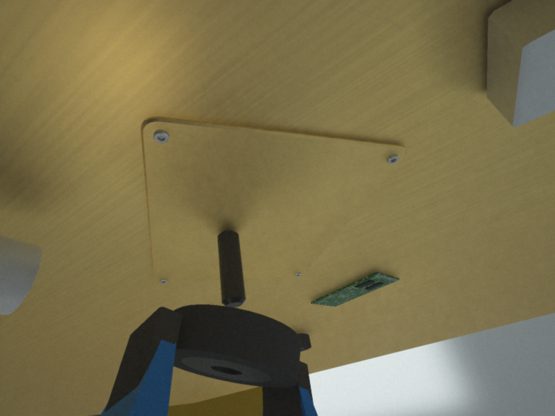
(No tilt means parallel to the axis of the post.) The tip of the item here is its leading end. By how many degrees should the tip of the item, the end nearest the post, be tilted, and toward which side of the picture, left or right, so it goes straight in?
19° to the left
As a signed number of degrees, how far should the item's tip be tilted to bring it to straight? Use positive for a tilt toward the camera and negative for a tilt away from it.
+3°
